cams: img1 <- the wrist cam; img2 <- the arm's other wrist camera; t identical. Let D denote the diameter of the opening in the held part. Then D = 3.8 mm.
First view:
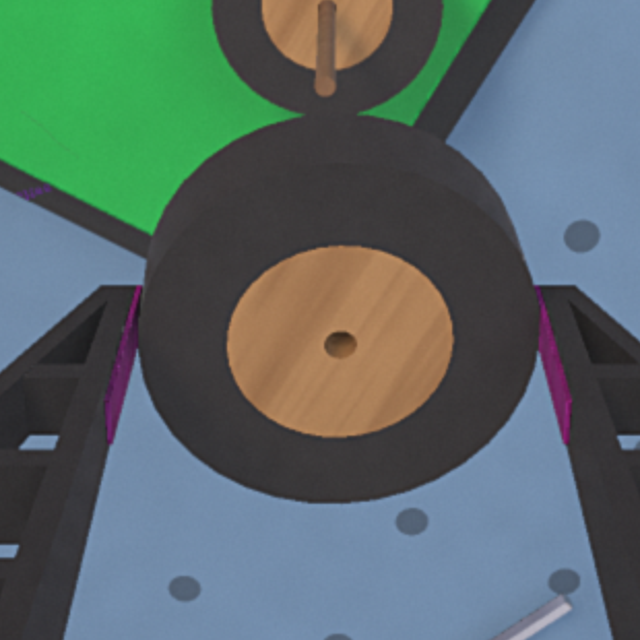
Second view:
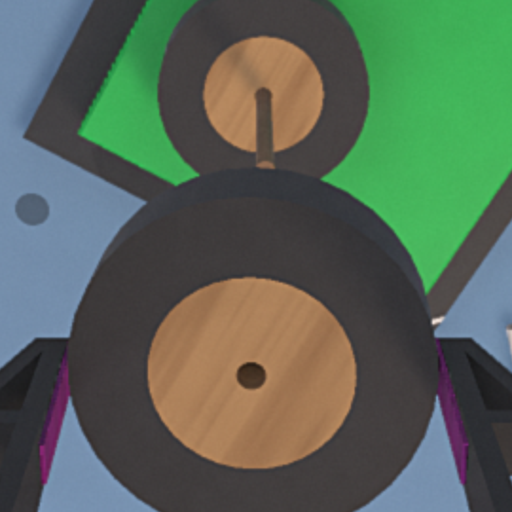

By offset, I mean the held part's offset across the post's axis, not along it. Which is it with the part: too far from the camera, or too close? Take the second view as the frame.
Too close to the camera, 1.7 mm.
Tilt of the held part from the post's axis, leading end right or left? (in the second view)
right
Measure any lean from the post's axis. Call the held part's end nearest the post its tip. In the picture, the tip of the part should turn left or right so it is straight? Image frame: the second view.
left
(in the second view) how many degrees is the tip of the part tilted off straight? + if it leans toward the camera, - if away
-4°
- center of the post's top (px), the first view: [325, 86]
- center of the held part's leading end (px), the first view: [333, 282]
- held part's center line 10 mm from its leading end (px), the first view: [338, 325]
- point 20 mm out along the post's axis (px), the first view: [324, 128]
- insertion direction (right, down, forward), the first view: [0.00, -0.41, 0.91]
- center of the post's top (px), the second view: [265, 170]
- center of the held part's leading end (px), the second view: [257, 332]
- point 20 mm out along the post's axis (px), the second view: [266, 209]
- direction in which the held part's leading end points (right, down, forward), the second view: [0.06, -0.34, 0.94]
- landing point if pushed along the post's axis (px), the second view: [256, 161]
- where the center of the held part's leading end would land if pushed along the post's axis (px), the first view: [335, 95]
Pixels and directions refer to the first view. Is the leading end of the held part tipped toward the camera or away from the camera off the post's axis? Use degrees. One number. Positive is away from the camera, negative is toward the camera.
-4
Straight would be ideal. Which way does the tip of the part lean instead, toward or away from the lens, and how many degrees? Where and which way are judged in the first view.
Toward the lens, 4°
